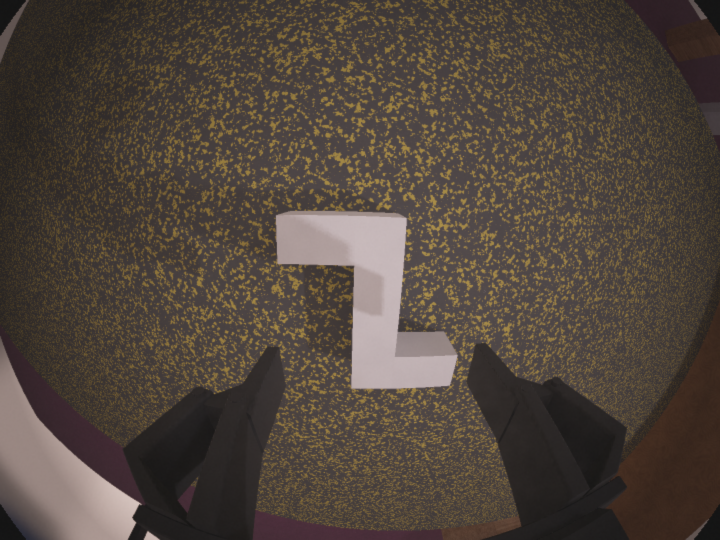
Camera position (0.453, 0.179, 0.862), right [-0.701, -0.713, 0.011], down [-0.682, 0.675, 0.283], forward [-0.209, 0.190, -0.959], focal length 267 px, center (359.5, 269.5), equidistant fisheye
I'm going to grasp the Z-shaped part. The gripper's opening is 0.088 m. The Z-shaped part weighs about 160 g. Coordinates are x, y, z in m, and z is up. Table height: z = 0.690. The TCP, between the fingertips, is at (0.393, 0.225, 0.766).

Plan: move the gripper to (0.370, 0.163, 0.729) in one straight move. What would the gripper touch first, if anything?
Nothing

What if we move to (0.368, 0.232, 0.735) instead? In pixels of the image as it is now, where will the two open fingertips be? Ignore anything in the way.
(319, 367) and (462, 363)

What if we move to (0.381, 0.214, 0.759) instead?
(318, 361) and (492, 354)
